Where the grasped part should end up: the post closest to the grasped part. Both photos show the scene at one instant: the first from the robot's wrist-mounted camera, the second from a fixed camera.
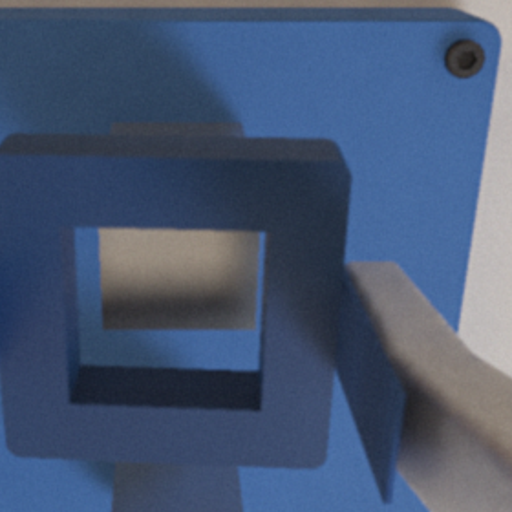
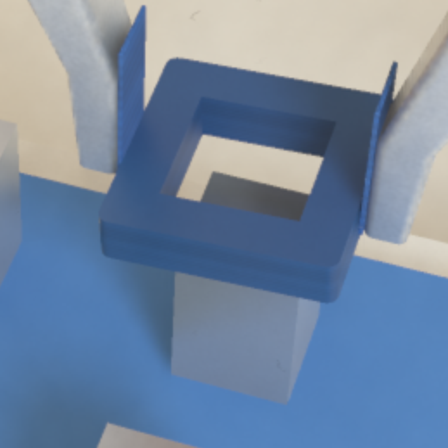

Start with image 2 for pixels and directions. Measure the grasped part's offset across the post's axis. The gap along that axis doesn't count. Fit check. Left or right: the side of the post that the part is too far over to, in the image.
Left
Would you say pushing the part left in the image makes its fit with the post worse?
Yes
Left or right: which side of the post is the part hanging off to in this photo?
left
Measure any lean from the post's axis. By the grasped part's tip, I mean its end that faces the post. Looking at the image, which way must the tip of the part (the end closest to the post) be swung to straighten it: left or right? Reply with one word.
left
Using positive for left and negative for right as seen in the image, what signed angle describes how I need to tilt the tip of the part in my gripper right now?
4°
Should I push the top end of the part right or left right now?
Right
